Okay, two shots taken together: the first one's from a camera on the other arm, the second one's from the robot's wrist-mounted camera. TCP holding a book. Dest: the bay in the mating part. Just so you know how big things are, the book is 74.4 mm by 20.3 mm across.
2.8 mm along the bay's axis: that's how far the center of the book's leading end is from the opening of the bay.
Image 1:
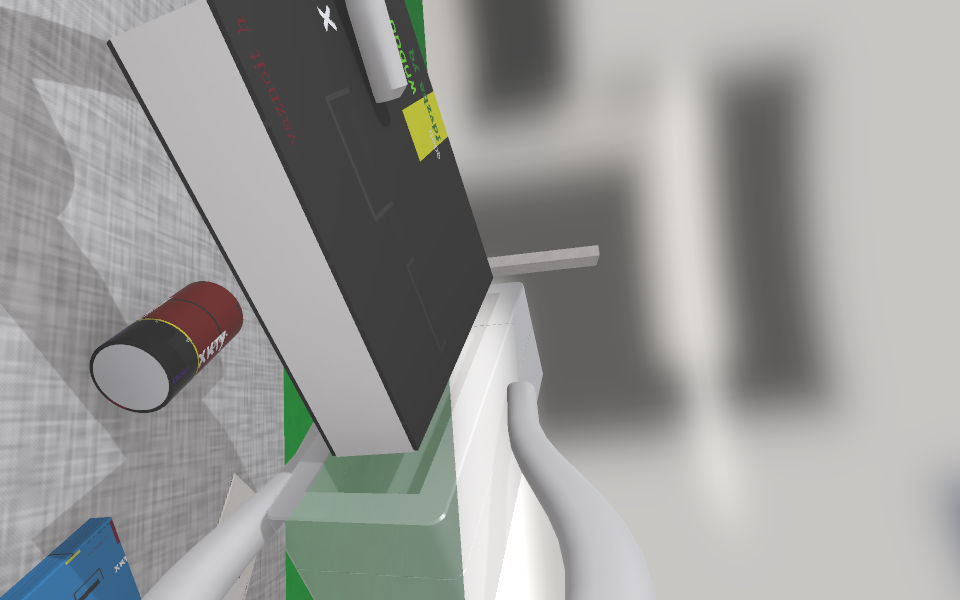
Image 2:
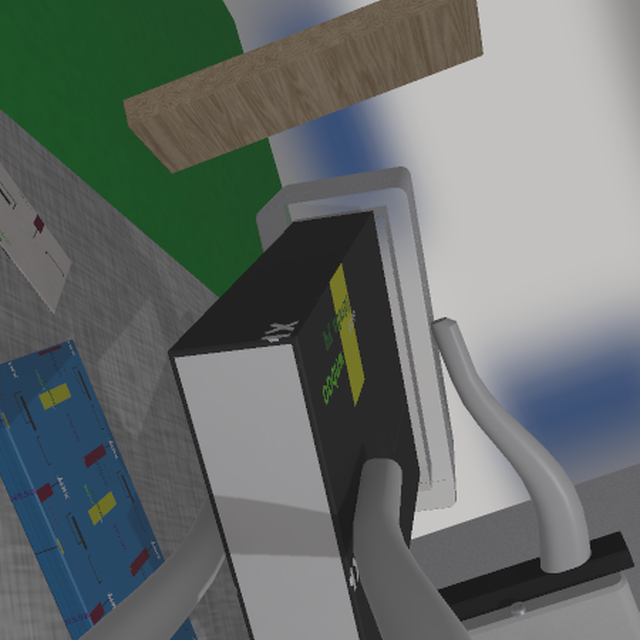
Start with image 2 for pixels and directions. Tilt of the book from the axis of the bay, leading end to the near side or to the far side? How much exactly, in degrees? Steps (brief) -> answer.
If it were straight, the book would be seen about 23° from end-on
It's seen about 25° from end-on
Its rear end leans 25 - 23 = 2° to the far side, so its leading end points to the near side
Answer: Near side, 2 degrees
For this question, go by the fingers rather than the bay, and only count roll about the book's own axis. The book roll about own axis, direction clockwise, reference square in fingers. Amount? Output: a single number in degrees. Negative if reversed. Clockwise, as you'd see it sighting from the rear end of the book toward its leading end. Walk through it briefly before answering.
Across its leading end, its midline runs from (322, 358) to (398, 349)
Square in the fingers, that would run from (322, 358) to (398, 349)
So it's rolled about 0°
Answer: 0
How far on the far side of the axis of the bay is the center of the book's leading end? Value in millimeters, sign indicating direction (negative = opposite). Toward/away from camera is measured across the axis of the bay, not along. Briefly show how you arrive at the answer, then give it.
Image 2: leading end at (360, 353), bay at (362, 368)
Image 1: leading end at (428, 350), bay at (423, 371)
Let g be the gap along the axis, d the offset away from image 2's camera, and s the offset to the right in image 2
s ≈ -1.3 mm
In image 2 it looks -3.6 mm out along the axis: 0.4 g + 0.92 d + 0.01 s = -3.6
In image 1 it looks 4.6 mm out along the axis: 0.85 g - 0.33 d - 0.41 s = 4.6
Solving: g = 2.8 mm, d = -5.1 mm
Answer: -5.1
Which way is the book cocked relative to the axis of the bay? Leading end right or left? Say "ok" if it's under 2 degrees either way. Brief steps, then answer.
Leading end at (360, 353)
50 mm back along its center line: (323, 449)
If it were straight, that would be at (339, 446)
The difference has a component of 14.3 px left
At about 4.93 px/mm, that's 14.3 / 4.93 = 2.9 mm
Its rear end leans asin(2.9 / 50) = 3° that way, so its leading end points right
Answer: Right
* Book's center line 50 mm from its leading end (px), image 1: (355, 168)
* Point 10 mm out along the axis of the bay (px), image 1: (412, 338)
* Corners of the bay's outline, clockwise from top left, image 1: (425, 300), (500, 292), (419, 494), (304, 492)
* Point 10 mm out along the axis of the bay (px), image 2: (358, 383)
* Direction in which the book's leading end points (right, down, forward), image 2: [0.11, -0.35, 0.93]
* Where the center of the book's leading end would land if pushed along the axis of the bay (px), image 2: (361, 349)
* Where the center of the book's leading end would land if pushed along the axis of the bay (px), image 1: (431, 359)
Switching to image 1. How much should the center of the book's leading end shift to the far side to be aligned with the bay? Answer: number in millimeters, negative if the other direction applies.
-4.3
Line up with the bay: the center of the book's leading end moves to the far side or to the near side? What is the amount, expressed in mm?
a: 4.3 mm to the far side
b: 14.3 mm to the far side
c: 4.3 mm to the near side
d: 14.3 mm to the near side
c
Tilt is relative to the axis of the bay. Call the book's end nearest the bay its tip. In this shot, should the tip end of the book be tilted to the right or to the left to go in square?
It should be tilted to the left.
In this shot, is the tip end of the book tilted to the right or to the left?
It's tilted to the right.
